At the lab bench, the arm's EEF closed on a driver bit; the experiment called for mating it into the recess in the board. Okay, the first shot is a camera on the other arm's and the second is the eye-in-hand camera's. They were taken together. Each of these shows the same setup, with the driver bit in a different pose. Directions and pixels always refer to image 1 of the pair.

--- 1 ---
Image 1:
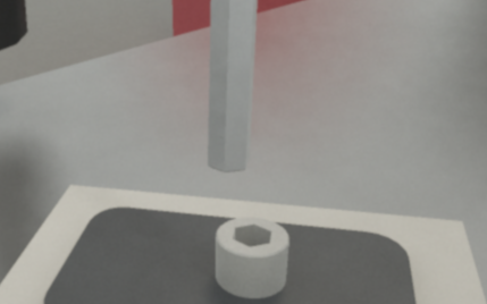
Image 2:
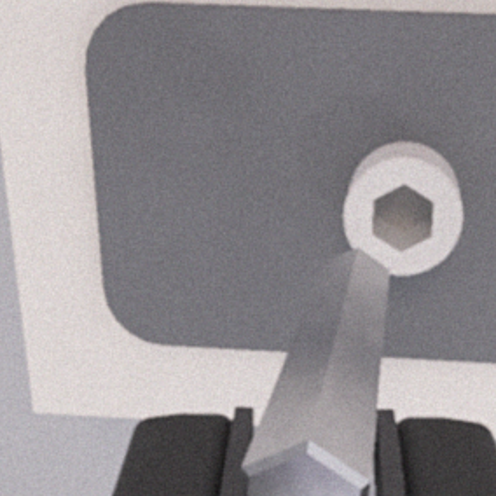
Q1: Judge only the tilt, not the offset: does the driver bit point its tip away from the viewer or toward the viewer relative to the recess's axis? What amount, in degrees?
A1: toward, 5 degrees

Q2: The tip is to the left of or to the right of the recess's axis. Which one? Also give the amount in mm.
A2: left, 6.0 mm

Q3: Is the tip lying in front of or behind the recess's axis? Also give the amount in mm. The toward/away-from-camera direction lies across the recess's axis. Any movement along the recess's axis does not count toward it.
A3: in front, 2.9 mm

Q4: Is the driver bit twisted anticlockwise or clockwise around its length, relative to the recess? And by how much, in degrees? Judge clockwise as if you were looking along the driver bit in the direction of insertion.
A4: clockwise, 3 degrees

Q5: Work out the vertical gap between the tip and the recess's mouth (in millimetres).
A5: 21.1 mm

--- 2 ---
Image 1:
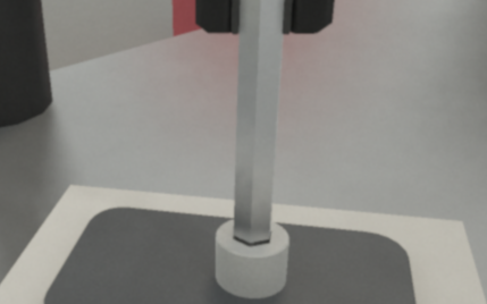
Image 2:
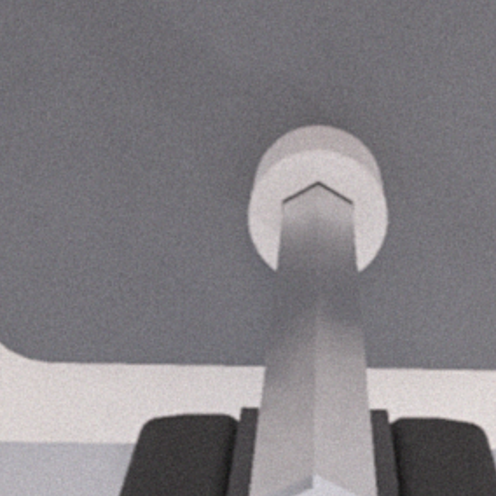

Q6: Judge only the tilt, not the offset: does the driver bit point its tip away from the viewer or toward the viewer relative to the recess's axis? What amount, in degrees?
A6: 0 degrees

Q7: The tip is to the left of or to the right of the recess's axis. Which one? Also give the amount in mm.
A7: 0.0 mm

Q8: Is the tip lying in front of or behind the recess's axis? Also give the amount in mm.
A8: 0.0 mm

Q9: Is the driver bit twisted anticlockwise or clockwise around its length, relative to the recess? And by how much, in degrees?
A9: 0 degrees

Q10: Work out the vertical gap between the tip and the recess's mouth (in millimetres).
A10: 0.6 mm
